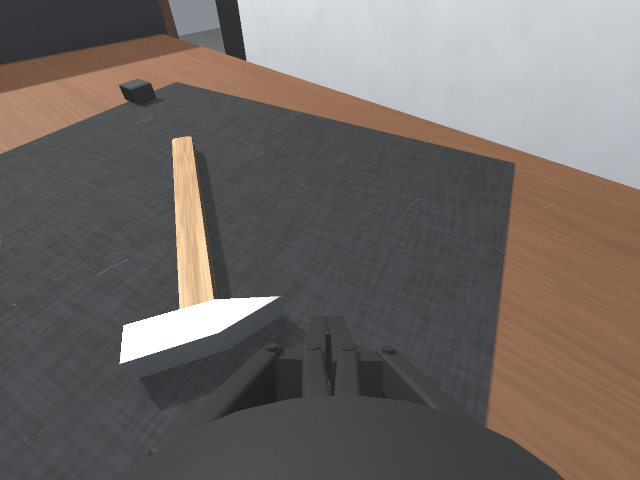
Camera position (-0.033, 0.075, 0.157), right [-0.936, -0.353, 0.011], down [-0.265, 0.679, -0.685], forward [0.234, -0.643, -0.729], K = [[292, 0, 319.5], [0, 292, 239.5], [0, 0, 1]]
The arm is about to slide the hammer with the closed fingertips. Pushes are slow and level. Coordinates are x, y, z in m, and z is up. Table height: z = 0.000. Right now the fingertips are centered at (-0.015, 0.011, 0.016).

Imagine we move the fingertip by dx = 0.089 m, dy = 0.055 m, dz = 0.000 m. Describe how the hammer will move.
It slides along with almost no turn.
